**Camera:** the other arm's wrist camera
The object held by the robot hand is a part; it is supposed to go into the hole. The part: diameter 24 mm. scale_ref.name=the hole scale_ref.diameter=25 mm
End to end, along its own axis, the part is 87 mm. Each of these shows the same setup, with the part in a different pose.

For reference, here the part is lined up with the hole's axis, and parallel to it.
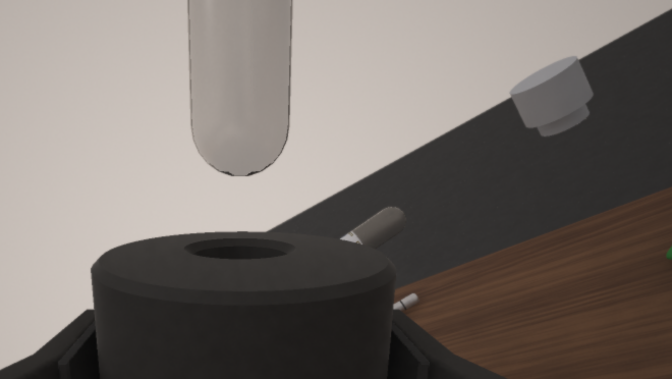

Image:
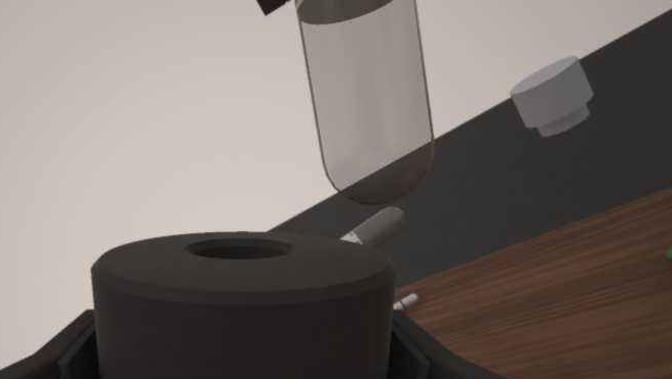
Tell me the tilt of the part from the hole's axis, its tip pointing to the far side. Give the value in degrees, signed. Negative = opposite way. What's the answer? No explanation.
-4.2
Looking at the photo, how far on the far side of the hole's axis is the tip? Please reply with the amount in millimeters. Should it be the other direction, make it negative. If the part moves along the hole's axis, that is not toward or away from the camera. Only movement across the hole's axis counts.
-7.3

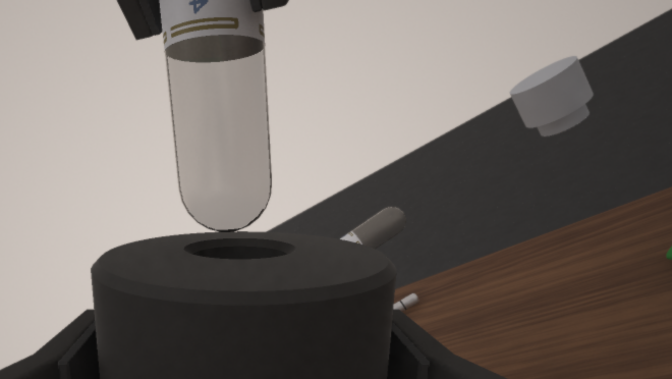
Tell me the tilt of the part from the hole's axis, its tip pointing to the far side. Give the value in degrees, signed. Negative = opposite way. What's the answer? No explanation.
-1.2
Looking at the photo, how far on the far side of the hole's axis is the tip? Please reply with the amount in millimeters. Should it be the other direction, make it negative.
2.4

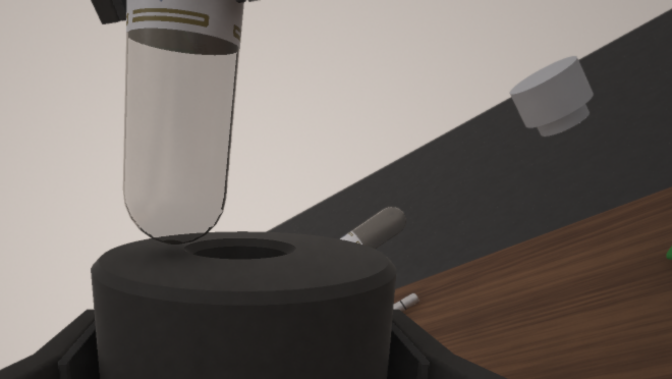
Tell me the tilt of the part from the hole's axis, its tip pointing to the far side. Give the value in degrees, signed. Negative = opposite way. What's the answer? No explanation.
2.8
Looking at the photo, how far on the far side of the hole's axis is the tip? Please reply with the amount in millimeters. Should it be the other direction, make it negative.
-6.1

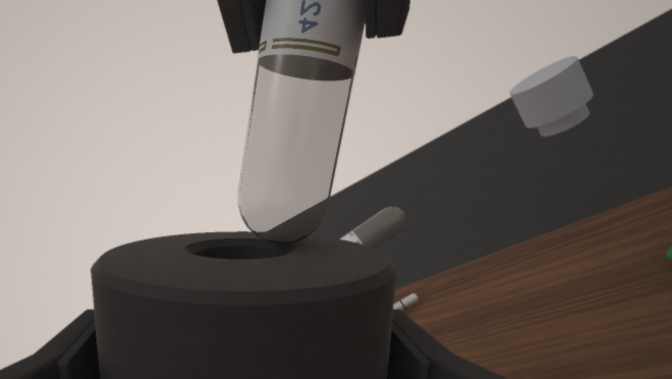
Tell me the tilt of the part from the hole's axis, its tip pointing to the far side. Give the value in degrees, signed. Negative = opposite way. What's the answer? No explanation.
-1.1
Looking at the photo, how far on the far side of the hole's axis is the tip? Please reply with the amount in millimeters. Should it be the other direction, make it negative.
4.9

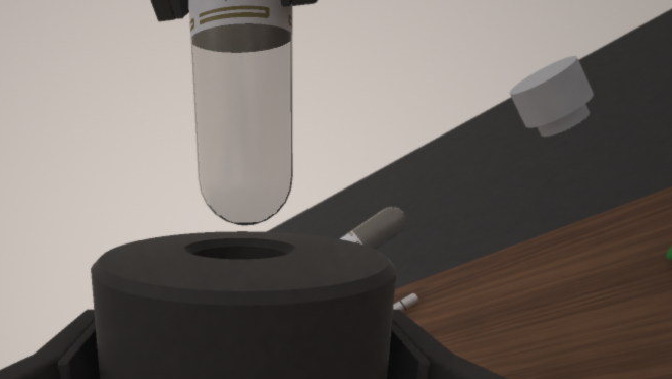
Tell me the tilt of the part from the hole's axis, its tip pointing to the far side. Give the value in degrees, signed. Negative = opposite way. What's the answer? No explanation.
-0.9
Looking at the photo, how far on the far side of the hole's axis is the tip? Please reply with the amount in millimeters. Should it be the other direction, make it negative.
1.5

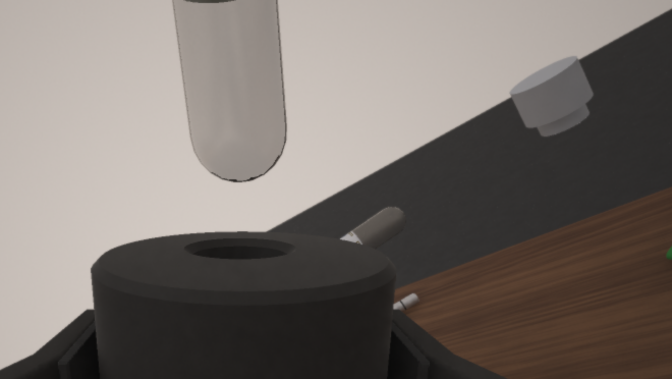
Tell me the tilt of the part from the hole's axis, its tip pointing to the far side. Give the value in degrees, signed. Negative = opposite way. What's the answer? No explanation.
1.9
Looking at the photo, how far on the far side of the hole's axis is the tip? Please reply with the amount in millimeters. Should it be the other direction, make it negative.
1.8
